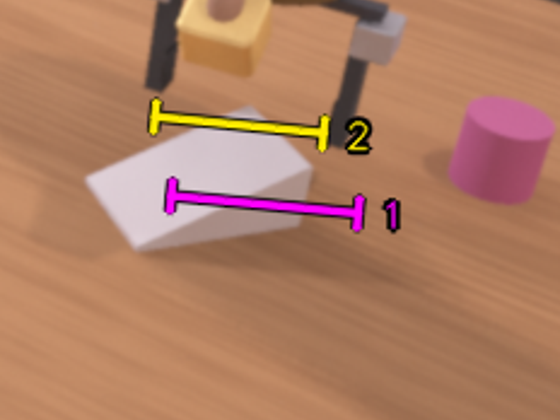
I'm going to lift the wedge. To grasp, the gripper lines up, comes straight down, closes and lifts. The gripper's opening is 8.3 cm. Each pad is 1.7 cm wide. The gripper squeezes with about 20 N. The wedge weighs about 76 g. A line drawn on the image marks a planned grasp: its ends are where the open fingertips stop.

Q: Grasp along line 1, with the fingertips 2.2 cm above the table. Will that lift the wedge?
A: No.
